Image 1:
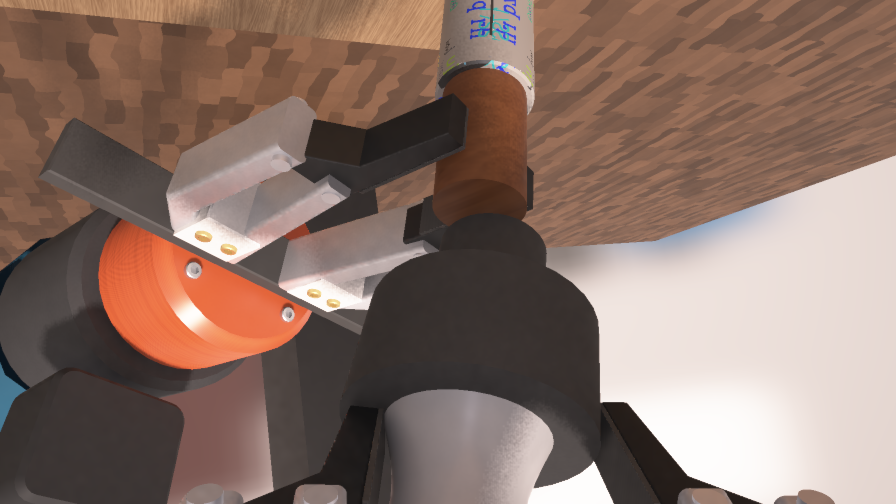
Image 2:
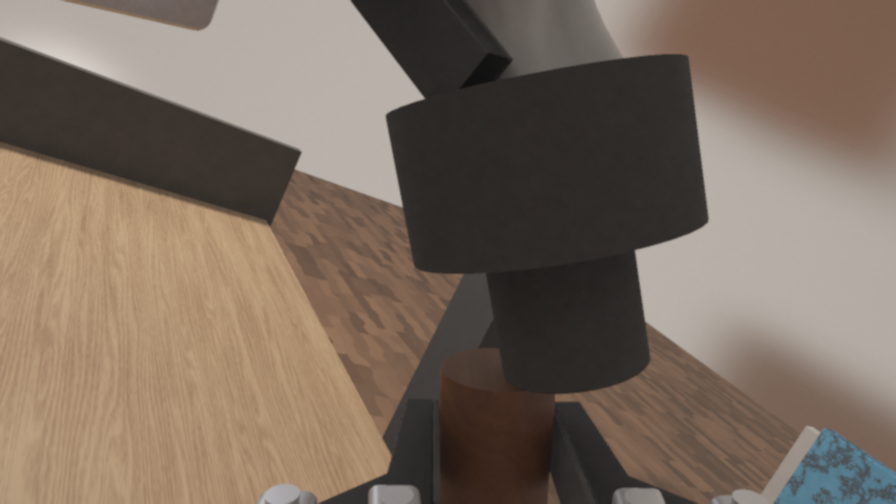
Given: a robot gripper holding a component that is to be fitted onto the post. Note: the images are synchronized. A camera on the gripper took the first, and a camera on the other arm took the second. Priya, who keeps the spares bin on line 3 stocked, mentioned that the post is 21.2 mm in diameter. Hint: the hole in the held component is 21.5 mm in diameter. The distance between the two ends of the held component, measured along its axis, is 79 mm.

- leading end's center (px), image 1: [493, 251]
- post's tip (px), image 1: [479, 208]
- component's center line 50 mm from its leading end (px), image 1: [465, 446]
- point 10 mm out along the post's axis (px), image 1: [477, 246]
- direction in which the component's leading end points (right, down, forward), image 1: [0.14, -0.72, 0.68]
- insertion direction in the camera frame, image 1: [0.05, -0.85, 0.52]
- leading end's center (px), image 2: [575, 365]
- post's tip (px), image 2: [498, 368]
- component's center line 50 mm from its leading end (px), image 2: [529, 76]
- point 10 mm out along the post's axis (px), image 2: [501, 315]
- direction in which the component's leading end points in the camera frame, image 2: [0.18, 0.98, 0.13]
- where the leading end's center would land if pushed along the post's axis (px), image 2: [574, 380]
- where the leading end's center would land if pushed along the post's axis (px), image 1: [493, 240]

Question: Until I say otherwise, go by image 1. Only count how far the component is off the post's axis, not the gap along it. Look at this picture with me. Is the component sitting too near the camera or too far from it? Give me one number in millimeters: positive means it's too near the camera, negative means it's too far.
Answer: -13.5 mm

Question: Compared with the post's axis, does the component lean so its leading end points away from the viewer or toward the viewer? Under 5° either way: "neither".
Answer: away

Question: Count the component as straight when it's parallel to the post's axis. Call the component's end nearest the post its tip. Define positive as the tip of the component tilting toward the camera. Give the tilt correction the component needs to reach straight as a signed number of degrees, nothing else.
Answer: 12

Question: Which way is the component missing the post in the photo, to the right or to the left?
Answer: It's missing it to the right.

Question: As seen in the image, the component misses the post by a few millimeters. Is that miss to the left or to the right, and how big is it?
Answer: To the right, 3.5 mm
